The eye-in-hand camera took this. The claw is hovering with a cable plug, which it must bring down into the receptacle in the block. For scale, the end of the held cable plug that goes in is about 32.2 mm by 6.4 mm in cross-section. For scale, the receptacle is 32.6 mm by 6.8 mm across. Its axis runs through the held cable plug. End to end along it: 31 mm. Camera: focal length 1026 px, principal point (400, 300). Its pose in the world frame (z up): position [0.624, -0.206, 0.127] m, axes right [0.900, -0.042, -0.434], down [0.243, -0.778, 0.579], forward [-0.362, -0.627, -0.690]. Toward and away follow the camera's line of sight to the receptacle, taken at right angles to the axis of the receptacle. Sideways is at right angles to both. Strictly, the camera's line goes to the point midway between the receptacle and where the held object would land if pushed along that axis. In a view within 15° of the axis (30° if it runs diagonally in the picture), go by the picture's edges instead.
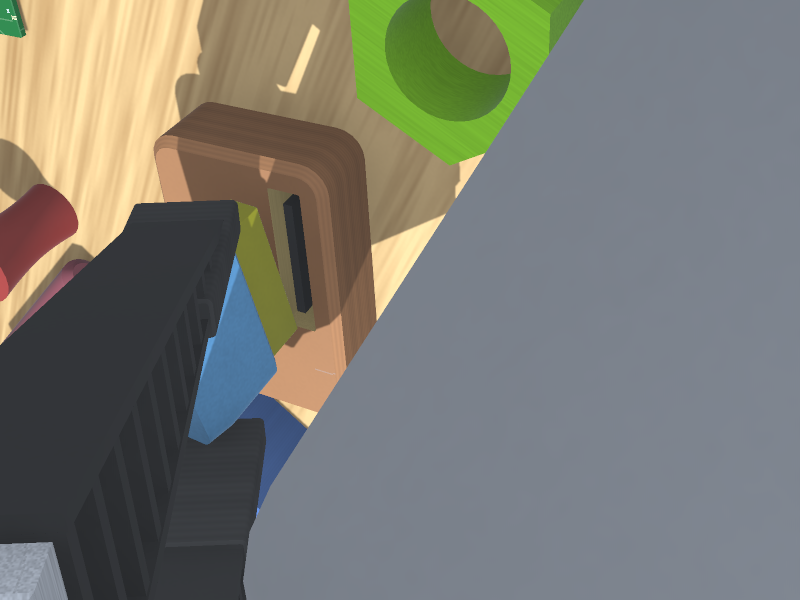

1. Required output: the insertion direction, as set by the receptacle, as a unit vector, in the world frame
[0.00, 0.00, -1.00]
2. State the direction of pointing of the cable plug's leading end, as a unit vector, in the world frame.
[0.11, 0.15, -0.98]
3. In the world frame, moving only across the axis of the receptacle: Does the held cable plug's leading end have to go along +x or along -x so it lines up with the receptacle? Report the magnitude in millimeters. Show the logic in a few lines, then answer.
Move right ≈ 3.3 mm, along [0.78, -0.62, 0.00]
Move to the far side ≈ -2.8 mm, along [-0.62, -0.78, 0.00]
x: 3.3 × 0.78 + -2.8 × -0.62 = 4.3 mm
Final answer: +x, 4.3 mm
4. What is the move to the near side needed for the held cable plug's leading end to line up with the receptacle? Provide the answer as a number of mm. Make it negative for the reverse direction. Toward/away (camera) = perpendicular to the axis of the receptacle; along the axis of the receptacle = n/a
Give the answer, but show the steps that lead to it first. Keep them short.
Leading end at (266, 266), receptacle at (292, 263)
Gap along the axis ≈ 2.8 mm
Pushed straight in, it lands at (273, 258)
Its miss has a component of 9.5 px to the far side
Scale that way ≈ 3.41 px/mm
Offset = 9.5 / 3.41 = 2.8 mm
Final answer: 2.8
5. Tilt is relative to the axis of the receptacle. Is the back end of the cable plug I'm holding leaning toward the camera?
No.
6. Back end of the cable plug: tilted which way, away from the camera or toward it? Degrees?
Away from the camera, 11°
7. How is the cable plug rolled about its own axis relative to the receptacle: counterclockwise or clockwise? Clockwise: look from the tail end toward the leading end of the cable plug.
Counterclockwise
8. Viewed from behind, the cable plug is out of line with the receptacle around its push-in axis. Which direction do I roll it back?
Clockwise
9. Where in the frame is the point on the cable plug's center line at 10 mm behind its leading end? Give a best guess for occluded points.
(234, 300)
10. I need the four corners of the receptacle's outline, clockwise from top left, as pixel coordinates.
(267, 187), (299, 195), (316, 331), (286, 323)
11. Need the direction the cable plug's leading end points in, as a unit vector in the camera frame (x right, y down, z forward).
[0.52, -0.66, 0.54]
